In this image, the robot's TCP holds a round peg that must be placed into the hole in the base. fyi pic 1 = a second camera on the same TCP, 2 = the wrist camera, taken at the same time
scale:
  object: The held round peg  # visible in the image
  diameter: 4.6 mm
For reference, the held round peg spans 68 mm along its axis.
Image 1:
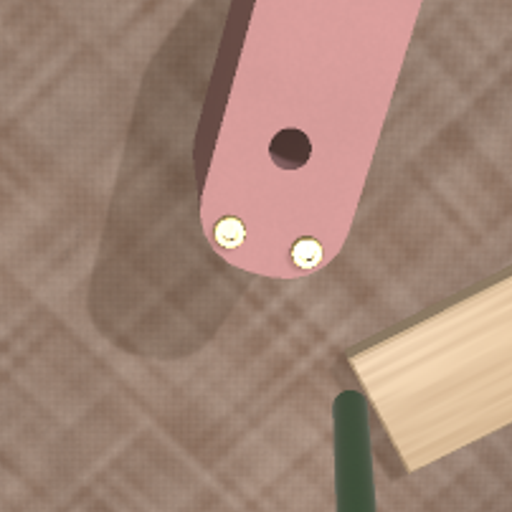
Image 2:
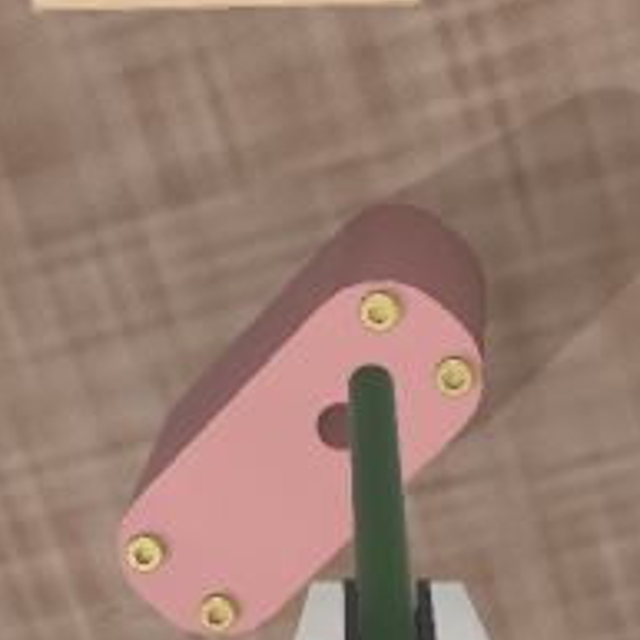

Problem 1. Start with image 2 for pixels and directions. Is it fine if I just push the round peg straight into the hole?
Not yet. Tilt the round peg's back end 5° left, pivoting on its tip. Shift the round peg 2.3 mm left and 22.9 mm away from the camera. Then push it straight in.
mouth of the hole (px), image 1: (290, 149)
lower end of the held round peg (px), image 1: (350, 406)
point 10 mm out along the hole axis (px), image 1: (295, 165)
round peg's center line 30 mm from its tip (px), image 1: (355, 503)
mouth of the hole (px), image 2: (342, 426)
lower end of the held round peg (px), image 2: (370, 385)
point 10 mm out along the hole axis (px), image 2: (336, 455)
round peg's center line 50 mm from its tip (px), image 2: (385, 620)
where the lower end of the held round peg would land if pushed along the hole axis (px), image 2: (393, 256)
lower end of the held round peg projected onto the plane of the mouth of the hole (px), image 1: (315, 292)
